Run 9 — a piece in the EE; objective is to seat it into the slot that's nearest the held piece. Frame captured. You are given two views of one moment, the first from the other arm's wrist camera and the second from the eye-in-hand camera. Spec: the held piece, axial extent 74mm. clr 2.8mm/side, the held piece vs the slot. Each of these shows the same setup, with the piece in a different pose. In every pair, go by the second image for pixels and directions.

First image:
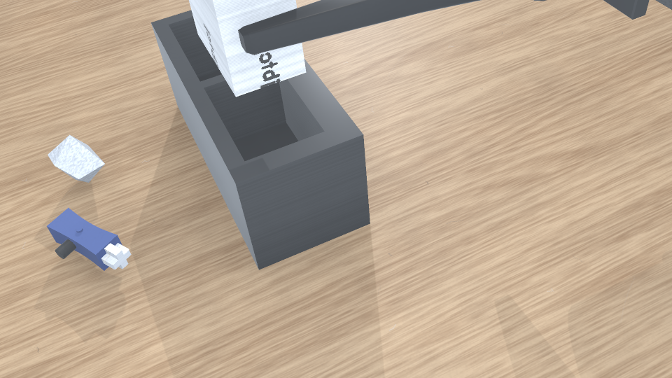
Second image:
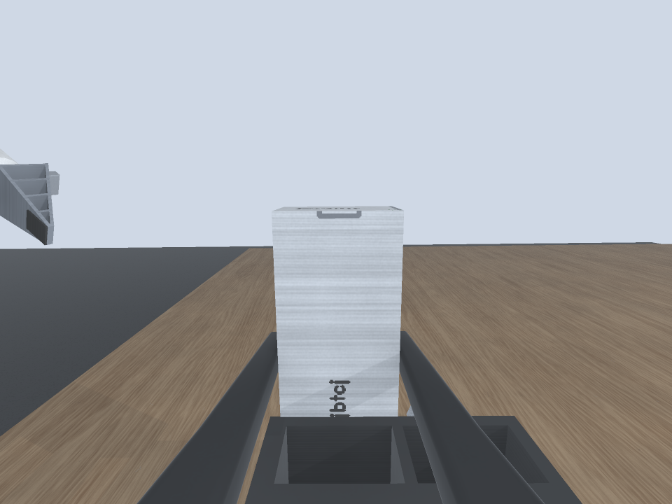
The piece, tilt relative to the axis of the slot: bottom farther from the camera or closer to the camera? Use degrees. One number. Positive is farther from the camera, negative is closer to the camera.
0.0
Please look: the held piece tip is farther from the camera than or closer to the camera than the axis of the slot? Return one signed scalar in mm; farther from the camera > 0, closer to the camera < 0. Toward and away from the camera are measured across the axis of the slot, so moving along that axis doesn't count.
0.0
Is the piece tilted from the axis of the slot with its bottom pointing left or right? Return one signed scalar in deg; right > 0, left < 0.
0.0
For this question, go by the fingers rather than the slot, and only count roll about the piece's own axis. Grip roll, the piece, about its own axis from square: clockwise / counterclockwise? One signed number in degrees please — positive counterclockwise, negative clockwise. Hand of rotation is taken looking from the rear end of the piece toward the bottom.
0.0
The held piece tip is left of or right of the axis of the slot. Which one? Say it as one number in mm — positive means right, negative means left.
0.0
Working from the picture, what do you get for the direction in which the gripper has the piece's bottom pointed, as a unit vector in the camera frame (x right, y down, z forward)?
[0.01, 0.98, 0.19]

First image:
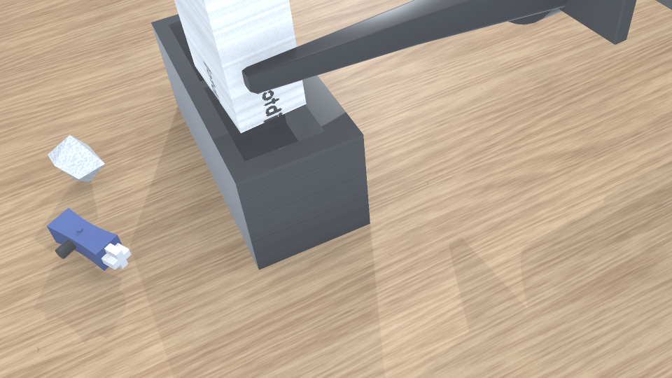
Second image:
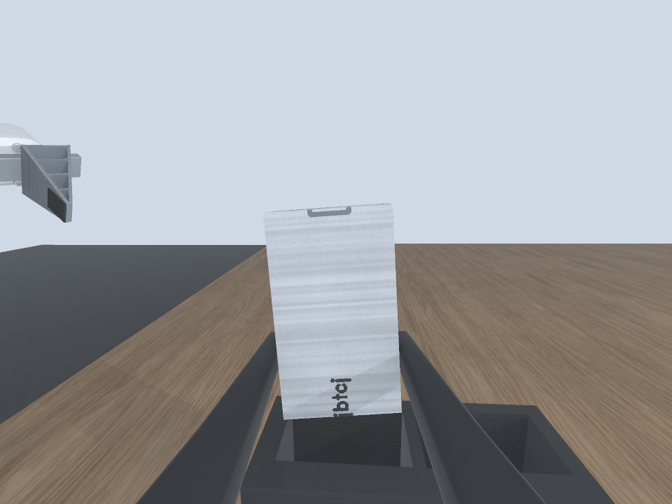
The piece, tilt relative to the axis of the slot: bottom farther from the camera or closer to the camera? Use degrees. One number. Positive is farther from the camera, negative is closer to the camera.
-2.2
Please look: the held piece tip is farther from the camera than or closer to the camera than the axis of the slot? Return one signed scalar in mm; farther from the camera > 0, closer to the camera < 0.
+3.1
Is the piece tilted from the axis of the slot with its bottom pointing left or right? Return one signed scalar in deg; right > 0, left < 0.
+3.5
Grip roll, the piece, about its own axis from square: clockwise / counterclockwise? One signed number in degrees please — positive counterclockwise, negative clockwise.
-0.1
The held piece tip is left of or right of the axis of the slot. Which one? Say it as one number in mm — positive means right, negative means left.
-1.0
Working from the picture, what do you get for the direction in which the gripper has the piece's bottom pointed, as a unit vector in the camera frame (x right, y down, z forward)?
[0.07, 0.99, 0.15]

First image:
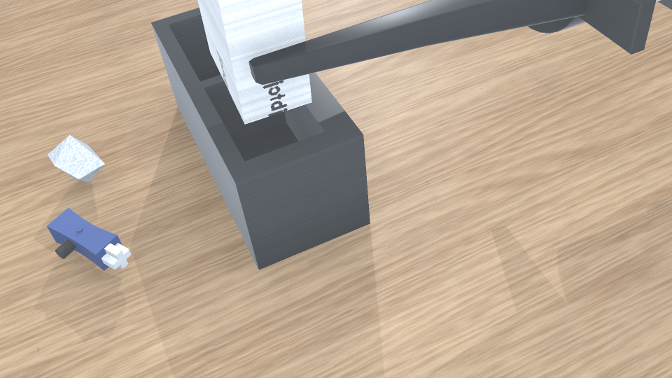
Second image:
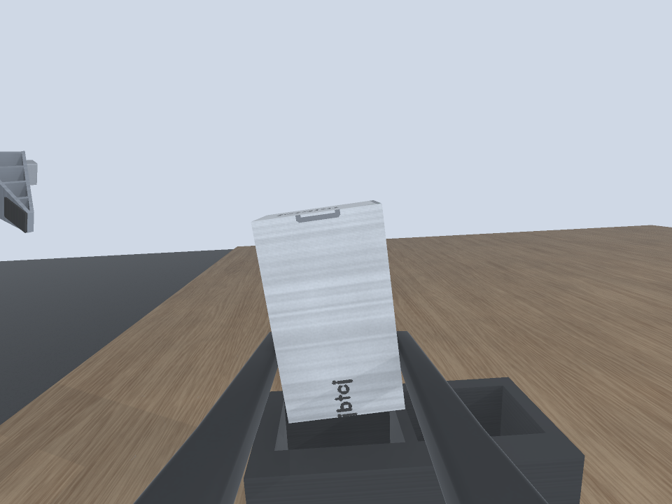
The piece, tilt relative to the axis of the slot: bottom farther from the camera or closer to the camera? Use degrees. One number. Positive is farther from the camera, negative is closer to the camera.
0.0
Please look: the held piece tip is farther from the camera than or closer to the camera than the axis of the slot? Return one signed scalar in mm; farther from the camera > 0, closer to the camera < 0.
-2.4
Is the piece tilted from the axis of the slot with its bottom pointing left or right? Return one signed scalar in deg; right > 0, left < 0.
+5.5
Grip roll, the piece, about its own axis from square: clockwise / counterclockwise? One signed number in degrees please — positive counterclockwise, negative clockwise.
0.0
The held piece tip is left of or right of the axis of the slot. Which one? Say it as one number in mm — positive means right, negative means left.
+3.4
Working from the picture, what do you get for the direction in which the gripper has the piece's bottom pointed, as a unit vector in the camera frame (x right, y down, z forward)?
[0.14, 0.97, 0.19]

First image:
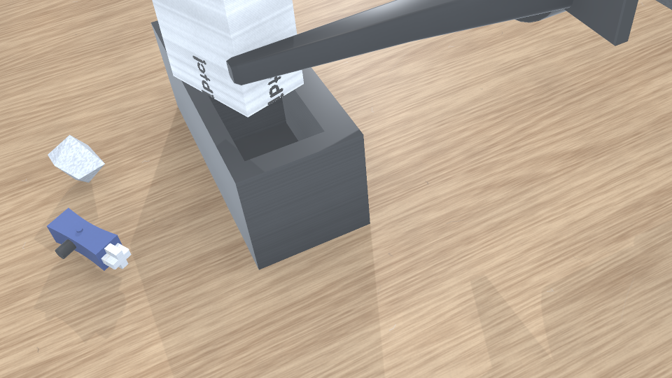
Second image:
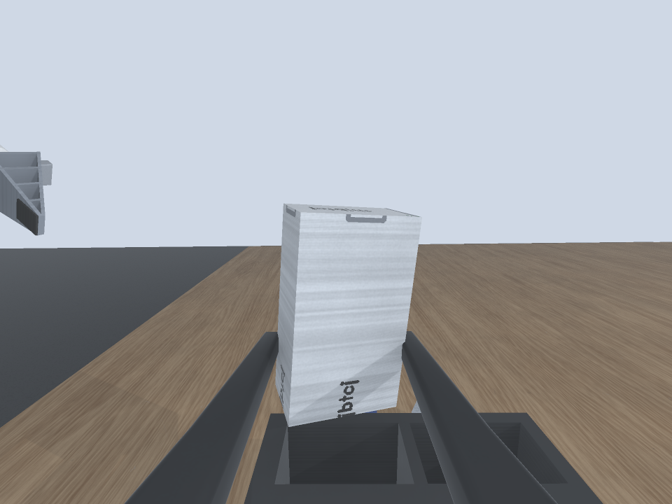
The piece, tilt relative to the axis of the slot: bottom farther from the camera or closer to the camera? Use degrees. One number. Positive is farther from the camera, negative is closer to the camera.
+2.0
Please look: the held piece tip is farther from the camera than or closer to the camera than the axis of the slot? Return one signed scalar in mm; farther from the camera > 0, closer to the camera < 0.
+7.3
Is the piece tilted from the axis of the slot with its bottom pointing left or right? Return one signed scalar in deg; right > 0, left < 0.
-5.0
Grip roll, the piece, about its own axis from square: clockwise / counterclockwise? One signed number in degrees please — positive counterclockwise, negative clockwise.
+20.4
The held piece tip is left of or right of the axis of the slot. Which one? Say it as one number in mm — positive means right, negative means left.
-3.6
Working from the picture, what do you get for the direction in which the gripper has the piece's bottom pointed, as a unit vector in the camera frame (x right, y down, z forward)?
[-0.08, 0.97, 0.22]

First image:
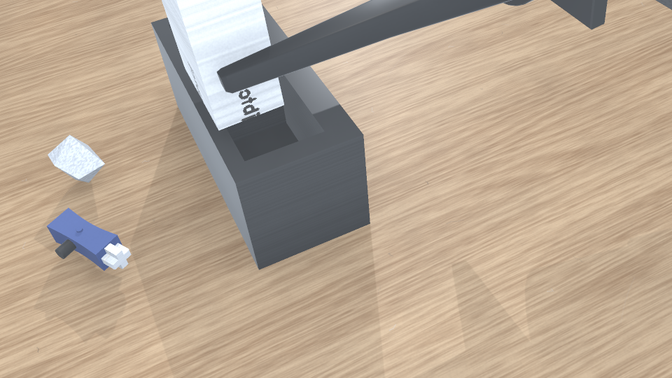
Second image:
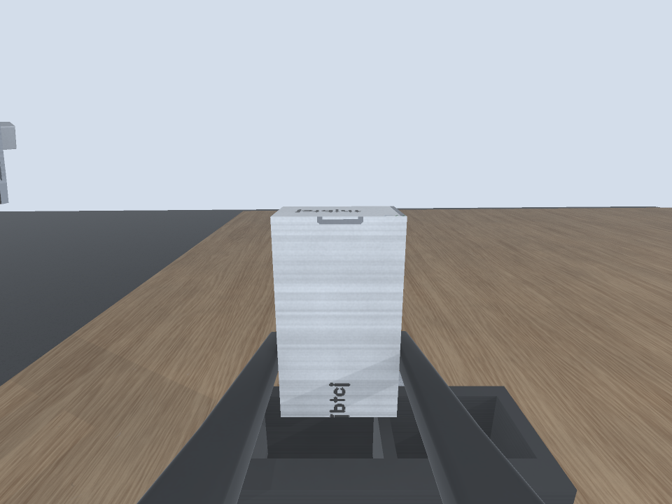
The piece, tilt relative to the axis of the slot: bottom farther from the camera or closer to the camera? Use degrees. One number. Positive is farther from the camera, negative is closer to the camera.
-2.1
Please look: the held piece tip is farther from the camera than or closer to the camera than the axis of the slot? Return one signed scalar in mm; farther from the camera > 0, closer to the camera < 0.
+6.7
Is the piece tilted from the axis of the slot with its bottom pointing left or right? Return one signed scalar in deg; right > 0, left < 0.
-0.2
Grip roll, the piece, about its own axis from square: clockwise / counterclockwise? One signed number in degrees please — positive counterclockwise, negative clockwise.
0.0
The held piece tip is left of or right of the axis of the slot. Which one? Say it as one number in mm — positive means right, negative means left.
+8.8
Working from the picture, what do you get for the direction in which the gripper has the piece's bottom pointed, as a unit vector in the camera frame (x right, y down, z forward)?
[0.00, 0.97, 0.26]
